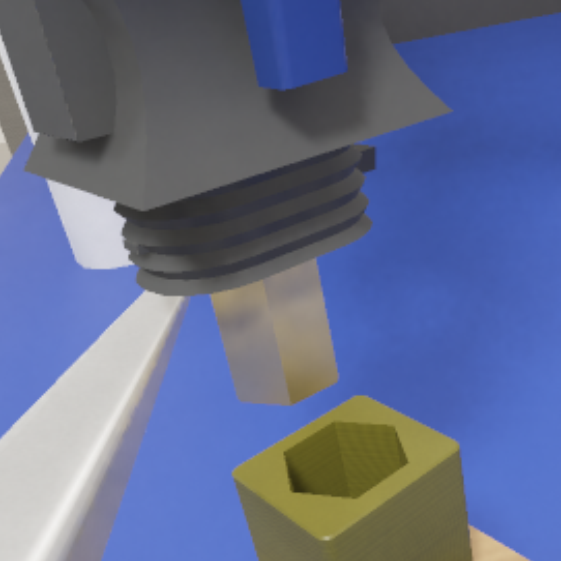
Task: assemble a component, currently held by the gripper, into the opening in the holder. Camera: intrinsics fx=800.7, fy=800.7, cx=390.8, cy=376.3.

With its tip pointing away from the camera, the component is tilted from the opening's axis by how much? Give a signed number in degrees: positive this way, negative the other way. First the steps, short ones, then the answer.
Tip at (287, 379)
50 mm back along its center line: (221, 86)
If it were straight, that would be at (217, 90)
The difference has a component of 2.9 px away from the camera
At about 1.25 px/mm, that's 2.9 / 1.25 = 2.3 mm
Its top leans asin(2.3 / 50) = 3° that way, so its tip points toward the camera
=> -3
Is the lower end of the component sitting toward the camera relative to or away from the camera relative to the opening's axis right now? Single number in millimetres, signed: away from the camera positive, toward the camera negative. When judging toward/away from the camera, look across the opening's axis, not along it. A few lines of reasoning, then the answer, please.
Tip at (287, 379), opening at (344, 457)
Gap along the axis ≈ 5.8 mm
Pushed straight in, it lands at (294, 406)
Its miss has a component of 60.6 px away from the camera
Scale that way ≈ 3.25 px/mm
Offset = 60.6 / 3.25 = 18.6 mm
=> 18.6
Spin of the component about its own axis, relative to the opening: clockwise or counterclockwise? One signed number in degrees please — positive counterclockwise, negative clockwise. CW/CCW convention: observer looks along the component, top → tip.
-2
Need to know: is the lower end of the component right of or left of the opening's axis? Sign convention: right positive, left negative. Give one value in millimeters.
-6.5
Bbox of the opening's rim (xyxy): [284, 421, 406, 498]
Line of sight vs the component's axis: 63°
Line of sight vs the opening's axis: 54°
